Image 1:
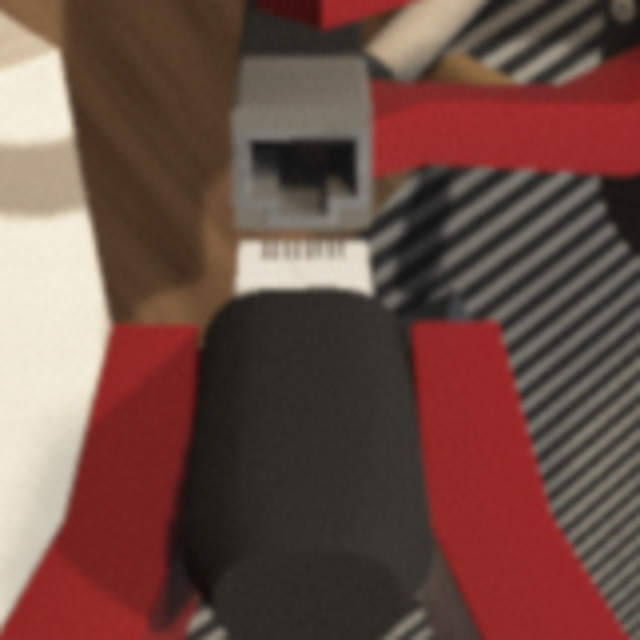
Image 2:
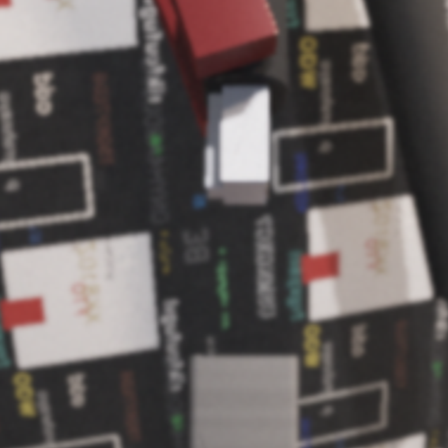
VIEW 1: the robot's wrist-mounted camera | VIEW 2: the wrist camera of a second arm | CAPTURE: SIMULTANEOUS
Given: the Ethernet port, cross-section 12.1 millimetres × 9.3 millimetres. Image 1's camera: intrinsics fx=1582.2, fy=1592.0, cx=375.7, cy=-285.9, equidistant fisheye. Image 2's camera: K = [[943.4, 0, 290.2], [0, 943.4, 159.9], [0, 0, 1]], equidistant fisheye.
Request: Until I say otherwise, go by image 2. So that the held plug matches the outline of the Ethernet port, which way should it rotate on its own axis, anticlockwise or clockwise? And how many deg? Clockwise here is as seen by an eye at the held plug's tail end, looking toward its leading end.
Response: 0°
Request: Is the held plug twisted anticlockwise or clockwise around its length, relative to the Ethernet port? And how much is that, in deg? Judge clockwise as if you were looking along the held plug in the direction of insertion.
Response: 0°
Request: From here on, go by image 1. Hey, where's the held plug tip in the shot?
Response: (303, 272)
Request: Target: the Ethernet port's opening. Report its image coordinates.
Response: (302, 169)
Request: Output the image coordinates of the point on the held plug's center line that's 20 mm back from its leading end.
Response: (304, 379)
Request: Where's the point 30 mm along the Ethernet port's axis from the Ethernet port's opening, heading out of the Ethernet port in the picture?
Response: (303, 296)
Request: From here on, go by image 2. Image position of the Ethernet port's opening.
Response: (243, 363)
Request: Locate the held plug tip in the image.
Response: (244, 193)
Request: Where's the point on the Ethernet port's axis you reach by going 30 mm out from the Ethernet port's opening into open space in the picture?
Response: (244, 162)
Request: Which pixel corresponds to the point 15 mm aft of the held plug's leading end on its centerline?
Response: (245, 99)
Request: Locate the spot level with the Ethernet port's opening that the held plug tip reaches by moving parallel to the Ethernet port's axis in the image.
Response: (243, 363)
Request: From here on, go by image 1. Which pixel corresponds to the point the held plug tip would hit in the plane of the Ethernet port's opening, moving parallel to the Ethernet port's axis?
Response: (302, 169)
